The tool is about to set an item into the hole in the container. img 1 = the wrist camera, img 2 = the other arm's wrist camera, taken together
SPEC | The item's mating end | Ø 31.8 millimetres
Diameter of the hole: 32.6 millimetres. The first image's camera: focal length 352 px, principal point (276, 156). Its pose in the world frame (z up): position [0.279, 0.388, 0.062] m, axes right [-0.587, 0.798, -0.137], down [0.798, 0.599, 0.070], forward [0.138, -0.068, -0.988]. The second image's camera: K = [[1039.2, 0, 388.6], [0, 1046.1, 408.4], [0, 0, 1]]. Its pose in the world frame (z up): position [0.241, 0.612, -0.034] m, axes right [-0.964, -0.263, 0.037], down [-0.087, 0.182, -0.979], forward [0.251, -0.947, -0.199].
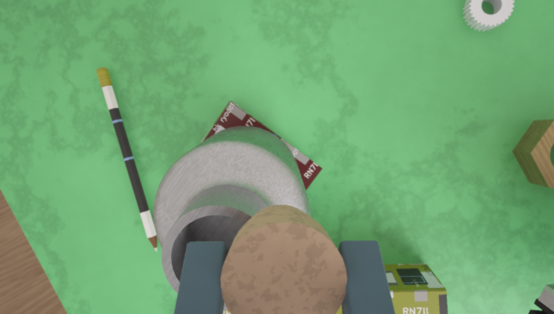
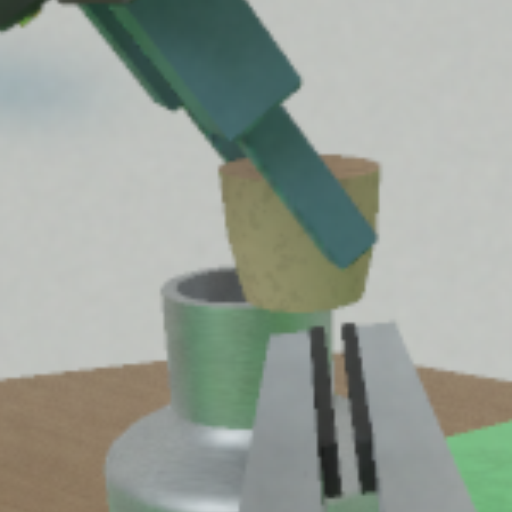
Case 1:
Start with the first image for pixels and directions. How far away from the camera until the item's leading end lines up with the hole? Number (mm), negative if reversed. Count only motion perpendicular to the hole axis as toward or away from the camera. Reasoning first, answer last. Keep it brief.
The first image: leading end at (280, 240), hole at (217, 259)
The second image: leading end at (304, 294), hole at (246, 284)
Let g be the gap along the axis, d the offset away from the first image's camera, and s the offset to the right in the first image
s ≈ 20.5 mm
In the first image it looks -12.0 mm out along the axis: 0.46 g + 0.87 d - 0.15 s = -12.0
In the second image it looks -2.8 mm out along the axis: 0.97 g - 0.01 d - 0.25 s = -2.8
Solving: g = 2.3 mm, d = -11.5 mm
Answer: 11.5
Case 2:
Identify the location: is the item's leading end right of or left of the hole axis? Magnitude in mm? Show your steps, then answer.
Leading end at (280, 240), hole at (217, 259)
Gap along the axis ≈ 2.2 mm
Pushed straight in, it lands at (280, 238)
Its miss has a component of 58.5 px right
Scale that way ≈ 2.86 px/mm
Offset = 58.5 / 2.86 = 20.5 mm
Answer: 20.5 mm right
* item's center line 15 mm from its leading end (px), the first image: (282, 261)
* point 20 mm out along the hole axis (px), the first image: (206, 290)
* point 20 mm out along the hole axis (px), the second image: (241, 198)
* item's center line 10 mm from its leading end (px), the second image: (302, 249)
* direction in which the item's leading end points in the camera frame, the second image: [0.00, 0.93, 0.38]
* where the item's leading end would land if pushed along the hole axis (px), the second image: (305, 304)
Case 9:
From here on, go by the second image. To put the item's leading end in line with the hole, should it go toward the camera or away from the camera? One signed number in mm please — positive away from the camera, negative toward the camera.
19.6
